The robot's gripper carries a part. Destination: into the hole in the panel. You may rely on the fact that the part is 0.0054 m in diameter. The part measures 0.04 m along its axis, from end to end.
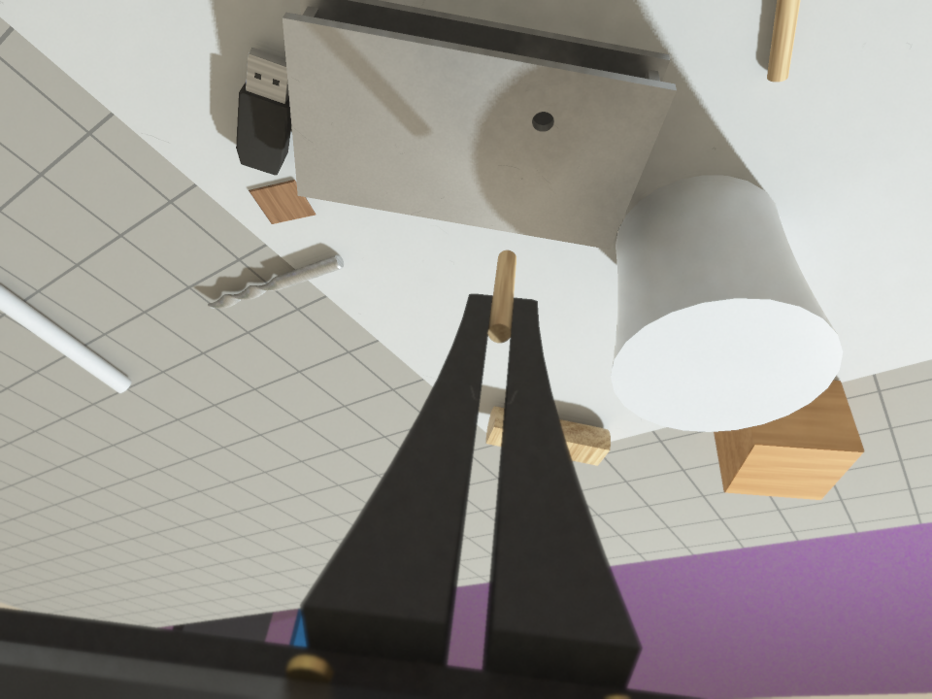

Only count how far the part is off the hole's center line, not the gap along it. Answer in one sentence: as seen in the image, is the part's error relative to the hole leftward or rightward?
Its error is leftward.
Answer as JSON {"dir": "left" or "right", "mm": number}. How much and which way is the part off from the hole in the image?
{"dir": "left", "mm": 7.4}
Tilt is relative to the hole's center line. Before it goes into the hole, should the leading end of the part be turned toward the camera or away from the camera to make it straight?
toward
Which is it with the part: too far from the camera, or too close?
Too far from the camera, 29.8 mm.
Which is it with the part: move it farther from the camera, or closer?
Move it closer to the camera, 29.8 mm.
